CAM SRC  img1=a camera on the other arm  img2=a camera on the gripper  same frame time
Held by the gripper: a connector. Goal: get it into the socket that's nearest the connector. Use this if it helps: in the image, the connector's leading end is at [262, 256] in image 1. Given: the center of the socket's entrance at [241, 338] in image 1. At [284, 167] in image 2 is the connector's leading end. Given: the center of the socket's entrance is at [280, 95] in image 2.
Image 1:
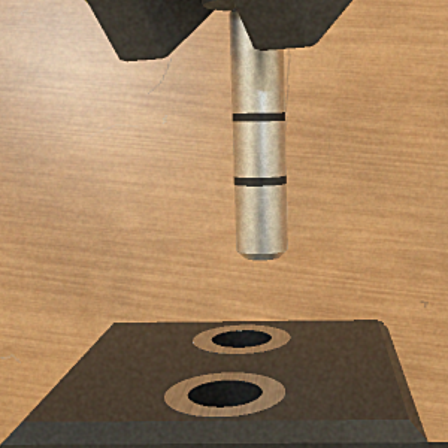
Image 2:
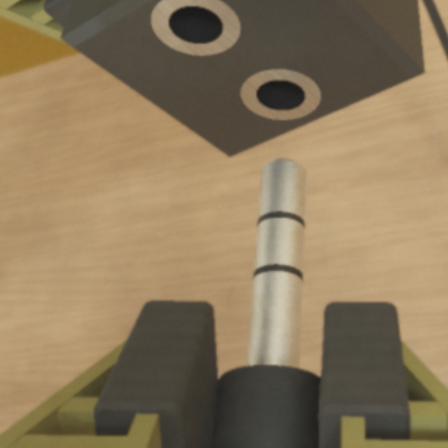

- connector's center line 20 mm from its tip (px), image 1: [258, 91]
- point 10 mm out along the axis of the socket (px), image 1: [239, 255]
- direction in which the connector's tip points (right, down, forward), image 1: [0.02, 0.99, 0.14]
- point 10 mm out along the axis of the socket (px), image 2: [277, 152]
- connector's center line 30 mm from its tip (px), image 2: [272, 383]
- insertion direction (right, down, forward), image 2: [0.02, -0.77, 0.64]
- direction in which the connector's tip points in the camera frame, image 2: [0.02, -0.77, 0.64]
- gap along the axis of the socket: 9 mm
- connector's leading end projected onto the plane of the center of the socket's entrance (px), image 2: [287, 116]
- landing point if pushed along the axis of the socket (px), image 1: [264, 327]
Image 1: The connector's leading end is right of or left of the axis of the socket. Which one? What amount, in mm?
right, 3 mm
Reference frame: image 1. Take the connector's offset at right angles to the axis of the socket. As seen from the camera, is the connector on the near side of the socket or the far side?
far
